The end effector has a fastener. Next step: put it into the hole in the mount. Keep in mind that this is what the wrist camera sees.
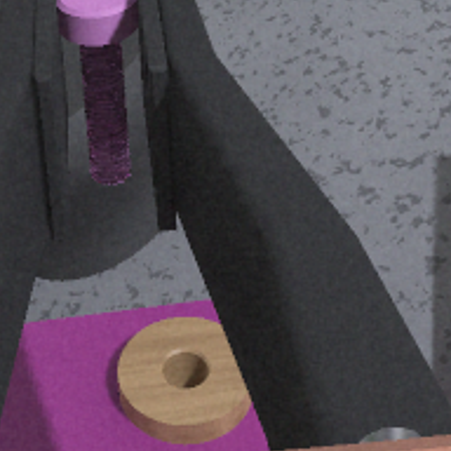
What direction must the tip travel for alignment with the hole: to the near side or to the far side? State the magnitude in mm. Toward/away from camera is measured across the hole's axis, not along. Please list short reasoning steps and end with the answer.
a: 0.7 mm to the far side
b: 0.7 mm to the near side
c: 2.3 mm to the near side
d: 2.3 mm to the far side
Tip at (110, 172), hole at (185, 368)
Gap along the axis ≈ 40.7 mm
Pushed straight in, it lands at (128, 383)
Its miss has a component of 11.5 px to the near side
Scale that way ≈ 5.07 px/mm
Offset = 11.5 / 5.07 = 2.3 mm
Answer: d
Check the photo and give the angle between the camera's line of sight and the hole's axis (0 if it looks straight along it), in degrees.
43°
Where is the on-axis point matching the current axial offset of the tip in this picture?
(172, 158)
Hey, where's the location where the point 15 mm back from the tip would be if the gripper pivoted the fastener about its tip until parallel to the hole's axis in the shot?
(103, 85)
